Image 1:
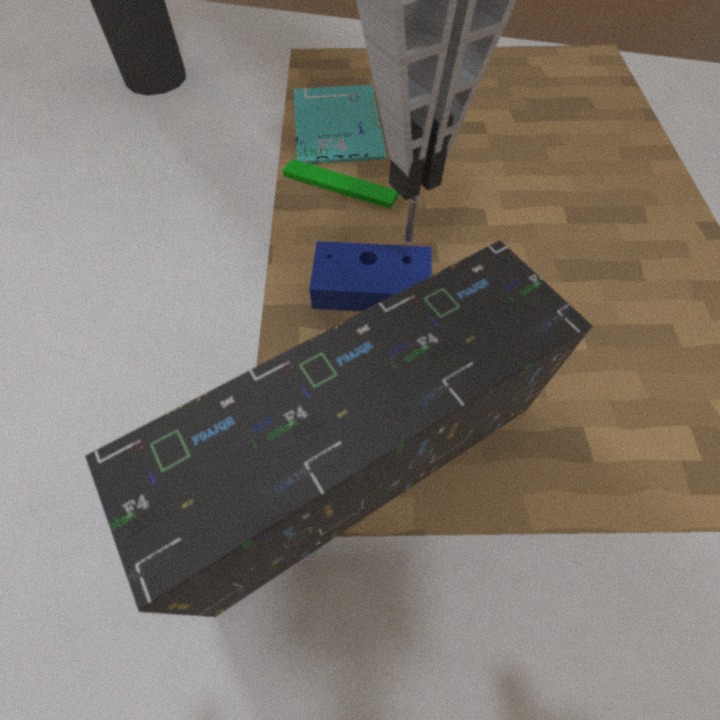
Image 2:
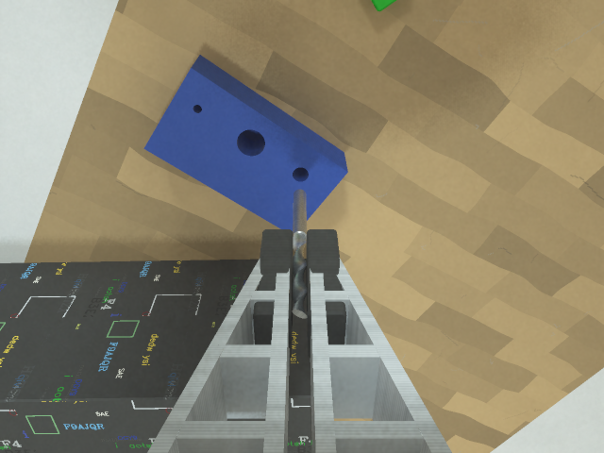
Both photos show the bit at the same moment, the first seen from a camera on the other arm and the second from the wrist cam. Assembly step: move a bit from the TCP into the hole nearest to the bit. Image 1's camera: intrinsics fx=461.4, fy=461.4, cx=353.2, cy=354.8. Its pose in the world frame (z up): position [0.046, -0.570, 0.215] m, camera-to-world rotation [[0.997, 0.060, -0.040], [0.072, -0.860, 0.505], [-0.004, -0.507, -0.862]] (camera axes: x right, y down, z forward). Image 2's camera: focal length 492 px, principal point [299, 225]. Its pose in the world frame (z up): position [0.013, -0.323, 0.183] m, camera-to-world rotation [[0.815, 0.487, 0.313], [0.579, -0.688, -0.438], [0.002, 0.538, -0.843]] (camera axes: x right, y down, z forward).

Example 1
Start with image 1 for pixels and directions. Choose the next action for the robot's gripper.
It's lined up and straight, so guide it straight in.
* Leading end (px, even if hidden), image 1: [408, 239]
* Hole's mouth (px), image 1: [406, 260]
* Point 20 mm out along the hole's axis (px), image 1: [410, 234]
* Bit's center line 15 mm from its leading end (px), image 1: [411, 218]
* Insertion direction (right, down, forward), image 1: [0.00, 0.51, 0.86]
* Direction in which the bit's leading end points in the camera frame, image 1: [0.01, 0.51, 0.86]
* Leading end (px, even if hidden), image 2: [299, 194]
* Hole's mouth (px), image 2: [300, 174]
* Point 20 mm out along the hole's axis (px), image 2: [300, 201]
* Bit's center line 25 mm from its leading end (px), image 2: [299, 234]
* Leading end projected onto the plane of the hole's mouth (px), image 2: [299, 173]
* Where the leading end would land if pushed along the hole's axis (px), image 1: [406, 259]
